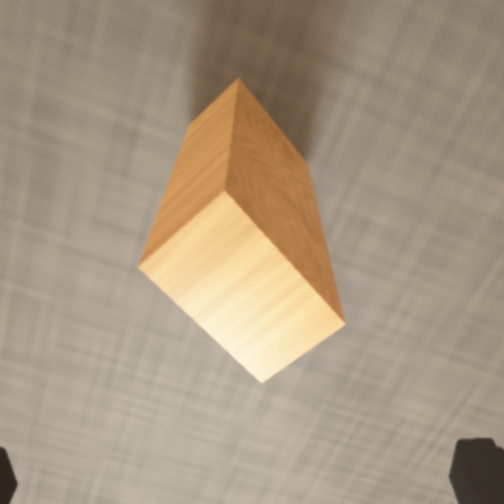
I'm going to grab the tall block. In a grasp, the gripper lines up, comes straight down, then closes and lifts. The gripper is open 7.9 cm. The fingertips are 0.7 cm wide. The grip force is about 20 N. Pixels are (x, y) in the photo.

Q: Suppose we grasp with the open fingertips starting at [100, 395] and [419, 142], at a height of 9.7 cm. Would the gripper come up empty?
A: No.
